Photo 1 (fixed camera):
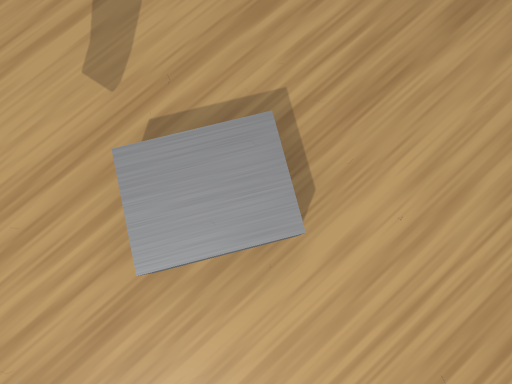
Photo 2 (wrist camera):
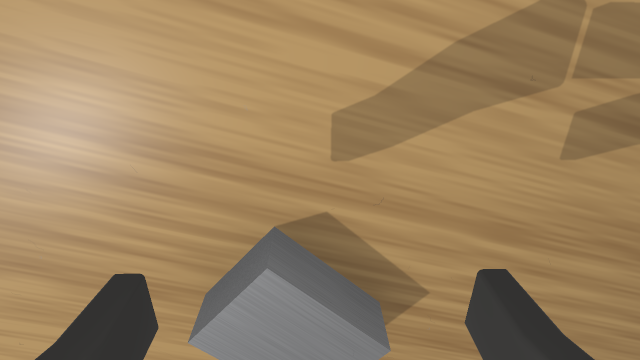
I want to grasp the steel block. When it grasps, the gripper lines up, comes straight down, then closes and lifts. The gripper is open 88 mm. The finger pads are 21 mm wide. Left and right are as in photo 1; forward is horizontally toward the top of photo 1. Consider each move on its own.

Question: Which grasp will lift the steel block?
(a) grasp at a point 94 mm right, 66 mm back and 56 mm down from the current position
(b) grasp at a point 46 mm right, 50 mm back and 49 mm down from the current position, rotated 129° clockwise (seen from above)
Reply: (b)
